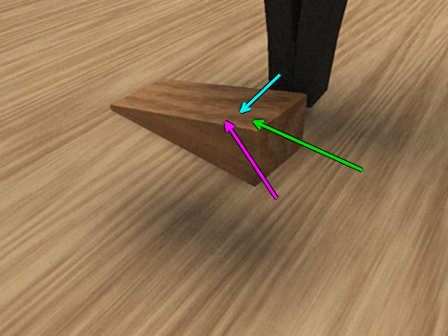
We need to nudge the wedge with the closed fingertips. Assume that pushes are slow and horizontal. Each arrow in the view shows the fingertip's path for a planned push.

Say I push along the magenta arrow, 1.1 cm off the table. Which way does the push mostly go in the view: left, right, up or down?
up

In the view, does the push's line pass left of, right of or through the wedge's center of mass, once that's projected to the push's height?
Through it

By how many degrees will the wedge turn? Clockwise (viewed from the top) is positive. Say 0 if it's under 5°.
0
